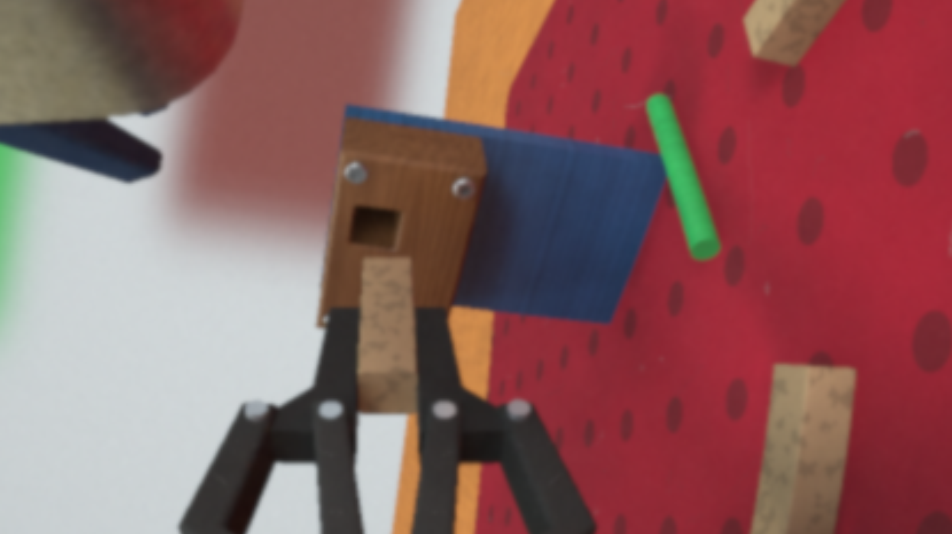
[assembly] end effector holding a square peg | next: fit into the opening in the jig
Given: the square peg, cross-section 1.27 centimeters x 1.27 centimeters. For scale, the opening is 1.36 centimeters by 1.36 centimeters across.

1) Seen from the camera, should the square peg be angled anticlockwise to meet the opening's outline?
No

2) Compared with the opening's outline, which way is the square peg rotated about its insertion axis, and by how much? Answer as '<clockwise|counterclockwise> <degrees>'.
counterclockwise 9.0

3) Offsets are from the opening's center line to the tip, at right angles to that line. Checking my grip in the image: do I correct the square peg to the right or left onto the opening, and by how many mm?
Left, 4.0 mm

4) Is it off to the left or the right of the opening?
right

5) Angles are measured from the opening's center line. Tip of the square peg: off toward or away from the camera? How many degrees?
Away, 2.0°
